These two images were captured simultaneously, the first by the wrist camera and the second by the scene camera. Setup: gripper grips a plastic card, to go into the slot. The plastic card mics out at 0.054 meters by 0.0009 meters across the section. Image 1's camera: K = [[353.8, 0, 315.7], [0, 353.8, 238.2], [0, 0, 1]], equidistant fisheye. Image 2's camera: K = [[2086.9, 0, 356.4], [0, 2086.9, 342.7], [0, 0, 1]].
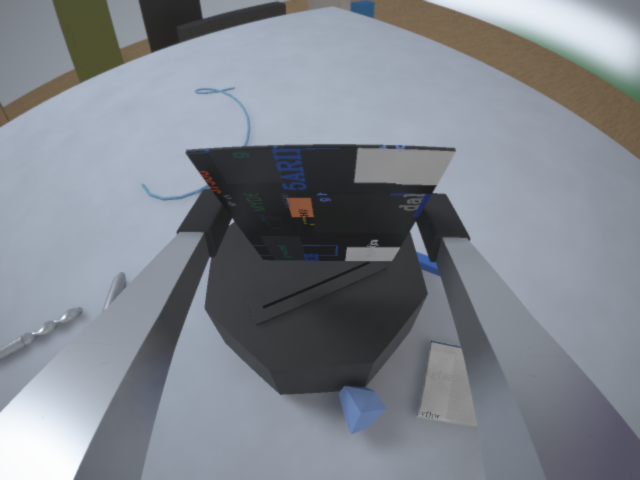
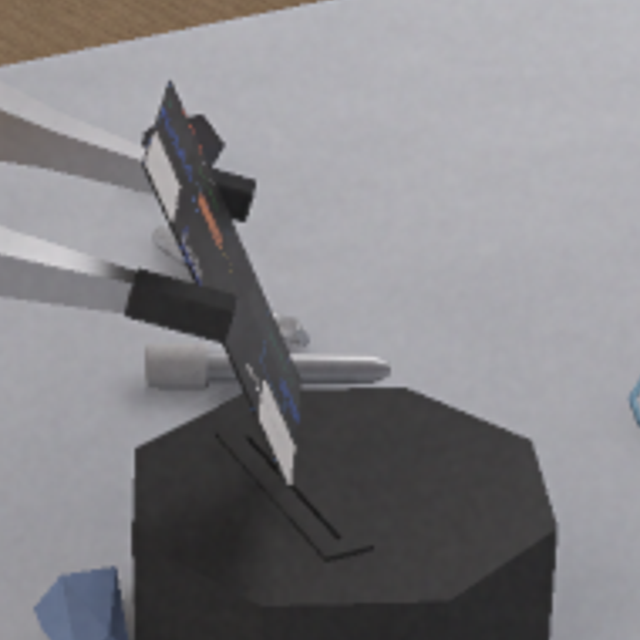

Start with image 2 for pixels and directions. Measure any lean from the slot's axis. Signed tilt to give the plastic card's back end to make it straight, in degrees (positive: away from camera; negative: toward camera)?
-2°
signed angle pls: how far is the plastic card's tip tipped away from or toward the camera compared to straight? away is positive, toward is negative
-2°
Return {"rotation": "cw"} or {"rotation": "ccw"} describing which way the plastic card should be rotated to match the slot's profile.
{"rotation": "ccw"}
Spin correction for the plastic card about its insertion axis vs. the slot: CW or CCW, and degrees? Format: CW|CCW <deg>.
CCW 28
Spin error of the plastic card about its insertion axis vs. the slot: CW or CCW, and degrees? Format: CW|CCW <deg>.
CW 28
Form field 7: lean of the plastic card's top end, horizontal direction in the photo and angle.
Left, 22°
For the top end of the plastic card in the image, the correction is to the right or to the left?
right
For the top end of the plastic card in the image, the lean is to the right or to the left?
left
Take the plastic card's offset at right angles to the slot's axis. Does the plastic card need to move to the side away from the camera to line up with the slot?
Yes
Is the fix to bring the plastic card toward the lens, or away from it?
Away from the lens, 4 mm.
